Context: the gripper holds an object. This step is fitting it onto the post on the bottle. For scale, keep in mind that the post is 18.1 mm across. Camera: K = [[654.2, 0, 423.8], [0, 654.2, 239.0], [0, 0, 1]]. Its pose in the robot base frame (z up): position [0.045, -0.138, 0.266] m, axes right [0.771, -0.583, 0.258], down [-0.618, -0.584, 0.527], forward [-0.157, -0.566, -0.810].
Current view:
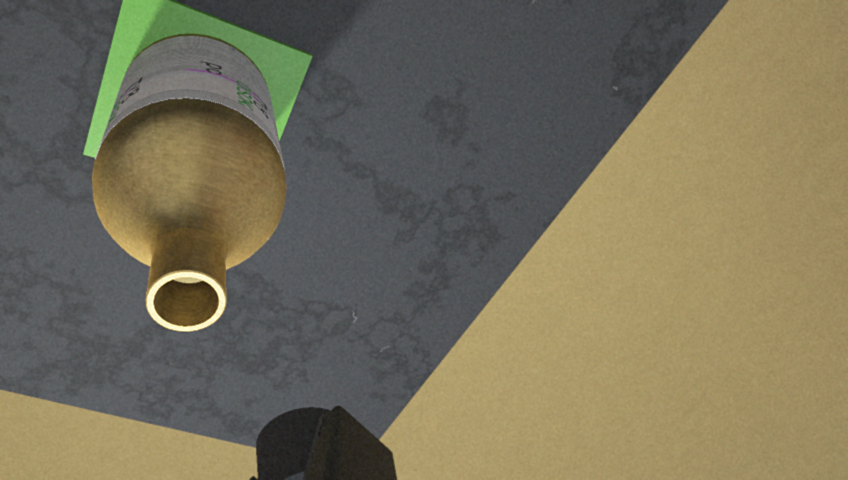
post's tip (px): x=186, y=302
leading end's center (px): x=303, y=439
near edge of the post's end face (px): x=183, y=271
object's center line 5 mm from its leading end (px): x=305, y=456
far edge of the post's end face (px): x=189, y=331
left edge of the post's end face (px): x=145, y=305
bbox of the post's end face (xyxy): [145, 271, 226, 331]
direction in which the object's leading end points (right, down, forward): [-0.26, -0.53, 0.81]
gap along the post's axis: 24 mm
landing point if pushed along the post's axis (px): x=293, y=369
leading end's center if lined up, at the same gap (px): x=182, y=373
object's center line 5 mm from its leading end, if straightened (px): x=305, y=456
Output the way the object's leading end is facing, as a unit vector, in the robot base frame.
[0.00, 0.00, -1.00]
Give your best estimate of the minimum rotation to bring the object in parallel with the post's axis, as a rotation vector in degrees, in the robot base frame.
[0, 0, 0]
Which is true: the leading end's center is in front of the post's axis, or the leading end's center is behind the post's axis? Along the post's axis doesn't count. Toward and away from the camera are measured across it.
behind
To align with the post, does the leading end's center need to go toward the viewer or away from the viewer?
toward
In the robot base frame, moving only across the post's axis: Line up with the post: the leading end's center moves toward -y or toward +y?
+y
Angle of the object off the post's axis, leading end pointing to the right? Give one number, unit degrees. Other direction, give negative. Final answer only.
0
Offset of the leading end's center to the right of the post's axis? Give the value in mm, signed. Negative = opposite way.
25
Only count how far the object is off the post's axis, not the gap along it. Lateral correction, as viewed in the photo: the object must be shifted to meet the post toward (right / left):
Left
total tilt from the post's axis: 0°
